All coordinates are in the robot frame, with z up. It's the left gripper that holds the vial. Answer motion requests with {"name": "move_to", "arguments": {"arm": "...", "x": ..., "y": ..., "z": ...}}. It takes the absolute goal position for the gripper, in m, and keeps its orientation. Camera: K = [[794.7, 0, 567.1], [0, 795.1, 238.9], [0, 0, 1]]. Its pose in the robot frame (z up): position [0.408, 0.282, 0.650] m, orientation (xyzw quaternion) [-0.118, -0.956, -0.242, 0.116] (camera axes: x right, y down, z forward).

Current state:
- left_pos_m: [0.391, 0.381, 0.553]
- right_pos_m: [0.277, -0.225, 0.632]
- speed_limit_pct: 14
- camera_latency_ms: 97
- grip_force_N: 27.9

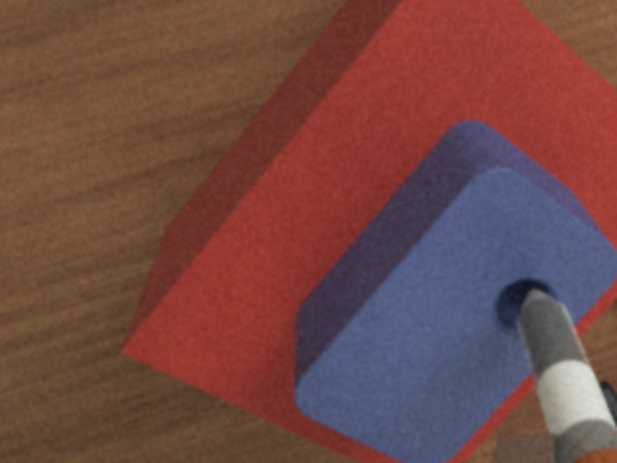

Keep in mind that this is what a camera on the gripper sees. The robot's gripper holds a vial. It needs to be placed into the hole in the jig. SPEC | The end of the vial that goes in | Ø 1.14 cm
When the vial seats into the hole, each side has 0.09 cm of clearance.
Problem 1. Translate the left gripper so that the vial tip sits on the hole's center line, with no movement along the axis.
{"name": "move_to", "arguments": {"arm": "left", "x": 0.394, "y": 0.384, "z": 0.553}}
